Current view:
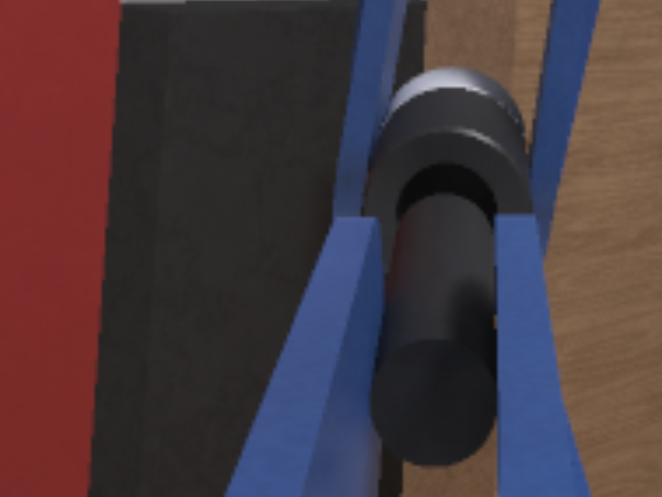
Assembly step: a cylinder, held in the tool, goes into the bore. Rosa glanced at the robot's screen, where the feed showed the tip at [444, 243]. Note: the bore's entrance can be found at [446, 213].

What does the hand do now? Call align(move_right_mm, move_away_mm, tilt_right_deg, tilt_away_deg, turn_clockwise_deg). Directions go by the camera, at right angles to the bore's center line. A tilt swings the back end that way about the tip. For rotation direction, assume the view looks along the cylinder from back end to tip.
align(0.0, -0.1, 0, 0, 0)

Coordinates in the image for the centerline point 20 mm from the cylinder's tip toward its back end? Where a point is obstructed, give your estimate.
[439, 316]

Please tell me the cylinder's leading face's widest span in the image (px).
99

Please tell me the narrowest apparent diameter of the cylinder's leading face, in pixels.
98

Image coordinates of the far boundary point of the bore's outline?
[442, 263]

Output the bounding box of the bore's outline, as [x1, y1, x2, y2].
[396, 163, 497, 263]

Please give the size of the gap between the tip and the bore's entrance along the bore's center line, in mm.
9.5

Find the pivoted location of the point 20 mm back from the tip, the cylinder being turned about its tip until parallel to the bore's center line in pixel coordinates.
[438, 317]

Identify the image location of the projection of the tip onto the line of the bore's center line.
[444, 242]

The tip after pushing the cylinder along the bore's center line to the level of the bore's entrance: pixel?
[446, 214]
